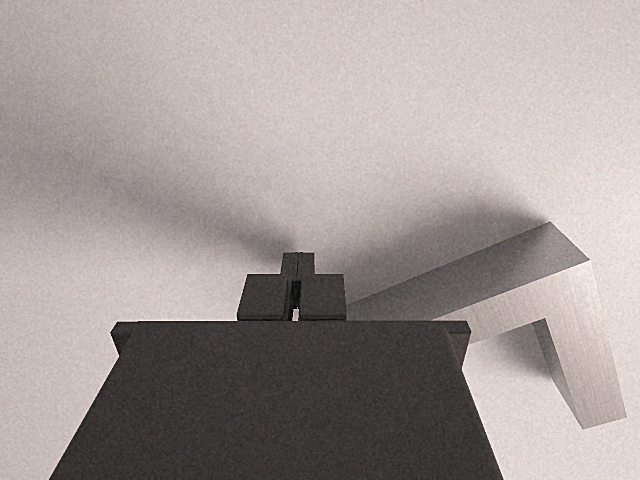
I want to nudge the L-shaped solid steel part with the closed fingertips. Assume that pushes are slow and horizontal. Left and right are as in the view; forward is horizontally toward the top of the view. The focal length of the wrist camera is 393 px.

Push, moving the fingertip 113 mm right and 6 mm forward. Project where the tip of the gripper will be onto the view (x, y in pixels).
(563, 255)

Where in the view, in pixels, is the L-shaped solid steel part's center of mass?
(506, 324)

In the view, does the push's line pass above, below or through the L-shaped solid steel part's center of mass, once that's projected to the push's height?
Above it

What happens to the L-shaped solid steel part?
It slides, and turns clockwise by about 10° (seen from above).
